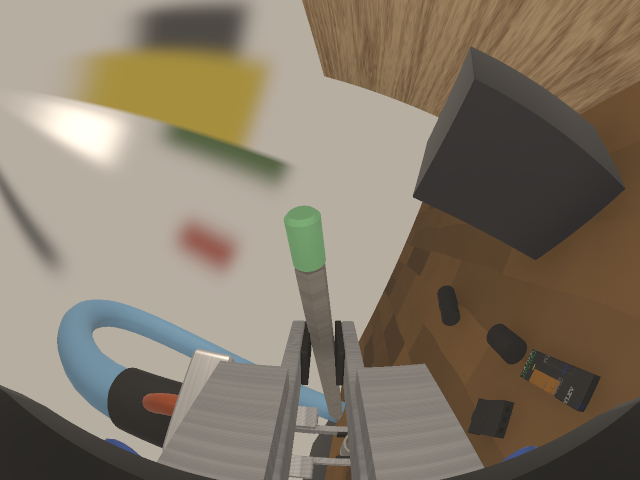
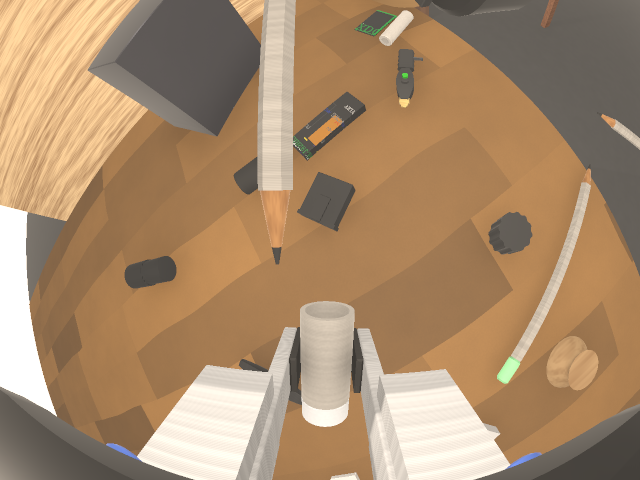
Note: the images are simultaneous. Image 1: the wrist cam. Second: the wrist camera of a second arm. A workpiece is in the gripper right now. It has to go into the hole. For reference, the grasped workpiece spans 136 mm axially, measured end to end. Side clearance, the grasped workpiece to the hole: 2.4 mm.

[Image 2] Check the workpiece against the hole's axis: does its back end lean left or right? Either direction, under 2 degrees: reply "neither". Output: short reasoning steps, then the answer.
Leading end at [277, 264]
50 mm back along its center line: [277, 43]
If it were straight, that would be at [282, 54]
The difference has a component of 3.4 px left
At about 4.31 px/mm, that's 3.4 / 4.31 = 0.8 mm
Its back end leans asin(0.8 / 50) = 1° that way, so its leading end points right
So: neither
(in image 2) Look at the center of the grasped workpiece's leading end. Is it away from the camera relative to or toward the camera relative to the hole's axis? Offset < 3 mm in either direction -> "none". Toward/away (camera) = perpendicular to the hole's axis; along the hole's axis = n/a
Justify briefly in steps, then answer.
Image 2: leading end at [277, 264], hole at [327, 310]
Image 1: leading end at [337, 420], hole at [355, 442]
Let g be the gap along the axis, d the offset away from image 2's camera, and s the offset to the right in image 2
s ≈ -12.2 mm
In image 2 it looks 9.8 mm out along the axis: 0.93 g + 0.36 d + 0.03 s = 9.8
In image 1 it looks -16.7 mm across the axis (right is positive): 0.83 d + 0.57 s = -16.7
Solving: g = 15.5 mm, d = -11.7 mm
So: Toward
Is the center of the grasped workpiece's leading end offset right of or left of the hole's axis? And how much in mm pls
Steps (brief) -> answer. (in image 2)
Leading end at [277, 264], hole at [327, 310]
Gap along the axis ≈ 15.4 mm
Pushed straight in, it lands at [279, 327]
Its miss has a component of 48.0 px left
Scale that way ≈ 3.92 px/mm
Offset = 48.0 / 3.92 = 12.2 mm
So: Left, 12.2 mm
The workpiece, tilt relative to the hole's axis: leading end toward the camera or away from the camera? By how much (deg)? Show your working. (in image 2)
If it were straight, the workpiece would be seen about 79° from end-on
It's seen about 73° from end-on
Its back end leans 79 - 73 = 6° toward the camera, so its leading end points away from the camera
So: Away, 6 degrees
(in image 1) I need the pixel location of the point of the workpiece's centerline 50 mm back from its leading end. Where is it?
[331, 389]
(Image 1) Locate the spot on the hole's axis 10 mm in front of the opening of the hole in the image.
[357, 439]
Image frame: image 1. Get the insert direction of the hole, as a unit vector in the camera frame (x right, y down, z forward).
[0.00, 0.80, 0.60]
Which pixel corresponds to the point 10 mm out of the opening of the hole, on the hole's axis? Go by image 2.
[327, 275]
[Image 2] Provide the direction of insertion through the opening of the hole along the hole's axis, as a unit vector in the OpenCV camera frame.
[-0.01, 0.99, 0.11]
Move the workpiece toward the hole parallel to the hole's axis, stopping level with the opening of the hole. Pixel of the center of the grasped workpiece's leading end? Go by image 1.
[335, 426]
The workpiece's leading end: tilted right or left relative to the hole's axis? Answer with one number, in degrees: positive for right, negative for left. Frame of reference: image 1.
6
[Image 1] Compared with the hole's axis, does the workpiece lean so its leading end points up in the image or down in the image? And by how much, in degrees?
Down, 1 degree
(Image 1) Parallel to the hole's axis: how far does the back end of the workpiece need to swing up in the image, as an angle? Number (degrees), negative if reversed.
-1
